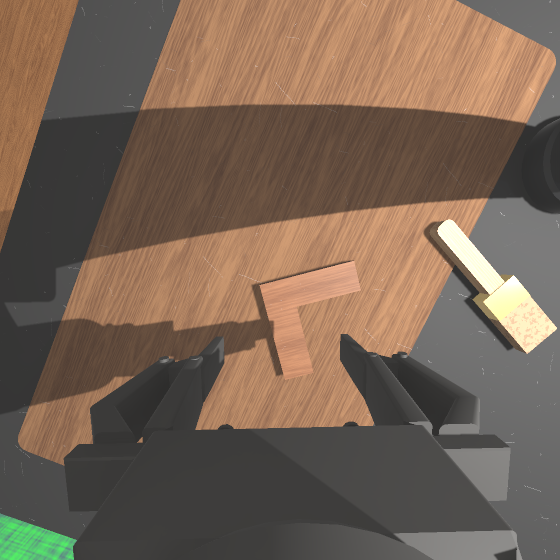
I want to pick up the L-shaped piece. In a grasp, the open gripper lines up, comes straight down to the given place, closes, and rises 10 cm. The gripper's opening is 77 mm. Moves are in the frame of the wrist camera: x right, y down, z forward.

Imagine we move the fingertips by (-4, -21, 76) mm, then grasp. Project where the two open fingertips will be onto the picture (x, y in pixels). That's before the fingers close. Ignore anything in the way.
(237, 306) and (317, 304)

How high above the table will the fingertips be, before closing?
7 mm

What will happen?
A finger hits the L-shaped piece on the way in.
